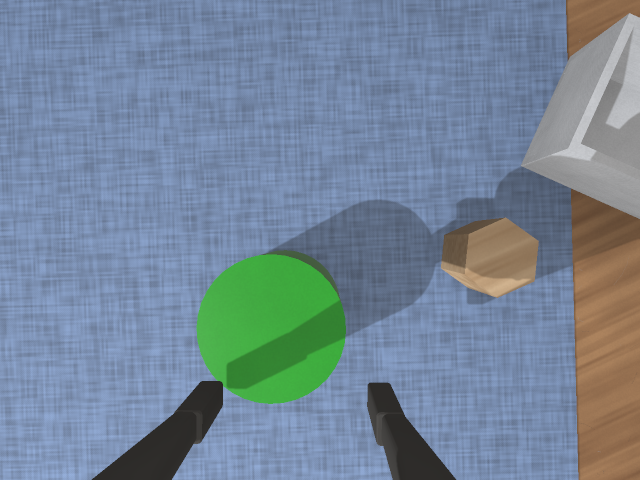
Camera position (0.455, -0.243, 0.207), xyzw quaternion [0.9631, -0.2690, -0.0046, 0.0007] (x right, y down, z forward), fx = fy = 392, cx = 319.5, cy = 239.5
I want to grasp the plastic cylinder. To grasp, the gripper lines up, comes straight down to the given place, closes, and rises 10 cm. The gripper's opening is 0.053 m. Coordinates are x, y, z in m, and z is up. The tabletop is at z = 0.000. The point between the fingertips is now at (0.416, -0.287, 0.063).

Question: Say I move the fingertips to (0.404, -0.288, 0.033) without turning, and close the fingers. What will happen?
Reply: It slips out as the fingers close.

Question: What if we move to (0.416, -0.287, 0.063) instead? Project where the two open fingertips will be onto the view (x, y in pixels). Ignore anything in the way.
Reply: (222, 394) and (366, 396)

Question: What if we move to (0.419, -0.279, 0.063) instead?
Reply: (217, 369) and (361, 371)
